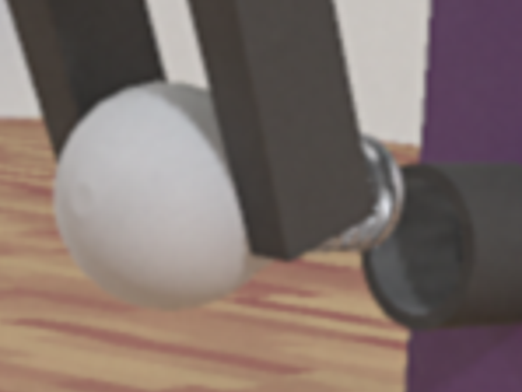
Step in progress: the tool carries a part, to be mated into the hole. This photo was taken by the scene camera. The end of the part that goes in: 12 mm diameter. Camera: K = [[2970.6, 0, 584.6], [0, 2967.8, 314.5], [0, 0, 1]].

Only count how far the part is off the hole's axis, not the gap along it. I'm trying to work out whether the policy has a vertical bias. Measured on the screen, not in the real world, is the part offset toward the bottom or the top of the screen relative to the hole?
Top
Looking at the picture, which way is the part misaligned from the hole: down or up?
Up
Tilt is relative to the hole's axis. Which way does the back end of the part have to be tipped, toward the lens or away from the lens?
Away from the lens
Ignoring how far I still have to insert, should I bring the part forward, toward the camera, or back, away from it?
I should bring it forward.
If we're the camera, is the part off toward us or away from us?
away from us
